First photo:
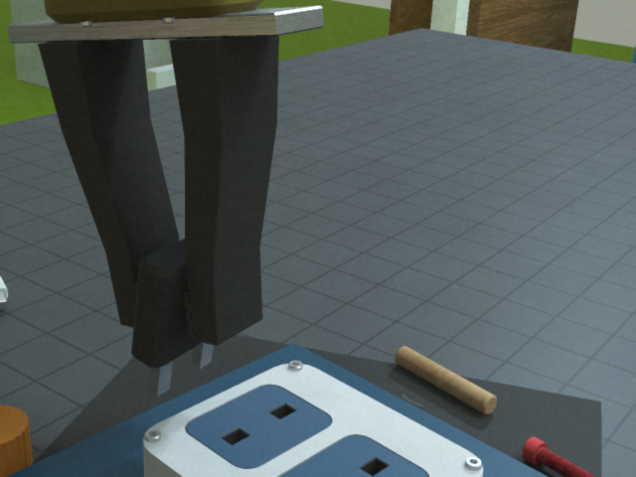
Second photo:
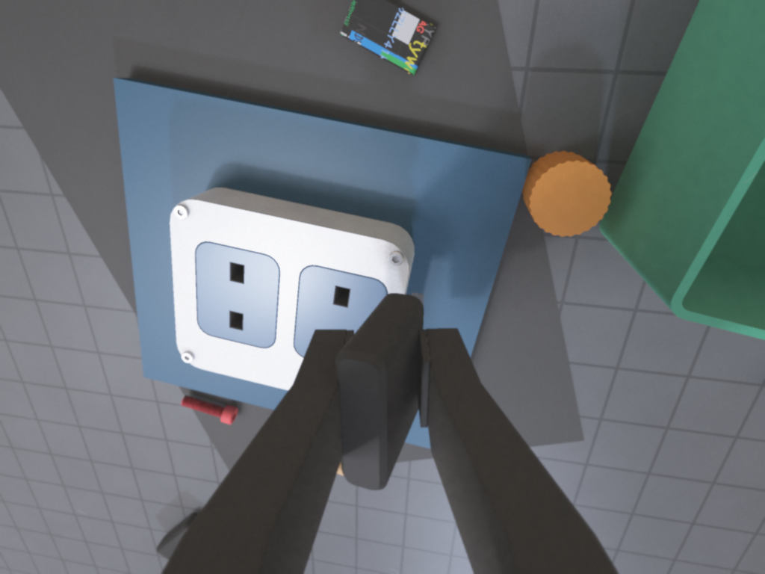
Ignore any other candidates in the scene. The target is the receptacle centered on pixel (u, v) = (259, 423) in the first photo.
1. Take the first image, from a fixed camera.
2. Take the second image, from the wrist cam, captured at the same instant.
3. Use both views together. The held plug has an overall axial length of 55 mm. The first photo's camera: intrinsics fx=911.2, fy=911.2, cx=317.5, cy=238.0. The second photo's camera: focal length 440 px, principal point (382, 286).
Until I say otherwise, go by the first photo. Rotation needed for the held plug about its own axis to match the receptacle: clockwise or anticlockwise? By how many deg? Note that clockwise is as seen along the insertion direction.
Clockwise, 10°

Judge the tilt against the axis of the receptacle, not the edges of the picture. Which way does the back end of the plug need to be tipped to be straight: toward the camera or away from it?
The back end needs to be tipped away from the camera.

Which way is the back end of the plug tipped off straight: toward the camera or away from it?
The back end is tipped toward the camera.

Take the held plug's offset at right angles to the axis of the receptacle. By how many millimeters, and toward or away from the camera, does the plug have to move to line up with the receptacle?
17.0 mm toward the camera.

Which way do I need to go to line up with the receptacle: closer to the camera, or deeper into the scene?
Closer to the camera.

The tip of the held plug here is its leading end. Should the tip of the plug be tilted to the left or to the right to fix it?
The tip should be tilted to the right.

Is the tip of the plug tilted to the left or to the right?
The tip is tilted to the left.

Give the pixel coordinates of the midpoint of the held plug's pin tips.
(180, 377)

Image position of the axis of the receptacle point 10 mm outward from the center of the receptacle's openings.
(260, 398)

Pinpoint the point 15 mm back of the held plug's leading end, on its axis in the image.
(184, 343)

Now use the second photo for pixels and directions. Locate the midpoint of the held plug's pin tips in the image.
(417, 328)

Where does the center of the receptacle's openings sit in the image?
(338, 321)

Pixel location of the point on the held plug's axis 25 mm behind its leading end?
(396, 365)

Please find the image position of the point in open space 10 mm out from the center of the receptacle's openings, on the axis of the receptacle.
(331, 334)

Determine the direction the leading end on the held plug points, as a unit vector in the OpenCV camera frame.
[0.33, -0.38, 0.86]

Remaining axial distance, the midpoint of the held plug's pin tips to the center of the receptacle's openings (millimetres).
8.2 mm

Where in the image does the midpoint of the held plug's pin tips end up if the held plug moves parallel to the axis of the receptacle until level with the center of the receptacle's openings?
(419, 317)

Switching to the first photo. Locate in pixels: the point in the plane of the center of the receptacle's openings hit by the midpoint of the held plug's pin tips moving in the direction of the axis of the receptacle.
(180, 397)
